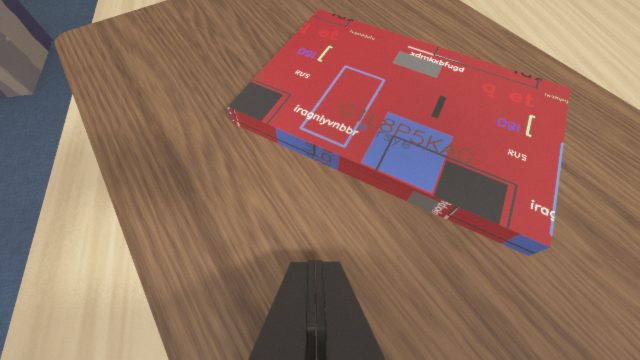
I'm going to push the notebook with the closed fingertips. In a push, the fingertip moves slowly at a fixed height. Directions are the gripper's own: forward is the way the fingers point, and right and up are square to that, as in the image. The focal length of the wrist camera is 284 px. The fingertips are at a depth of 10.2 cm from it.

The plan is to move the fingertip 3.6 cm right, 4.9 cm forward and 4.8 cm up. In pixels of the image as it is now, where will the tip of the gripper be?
(388, 127)

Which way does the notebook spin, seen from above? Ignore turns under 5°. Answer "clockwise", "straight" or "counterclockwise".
straight
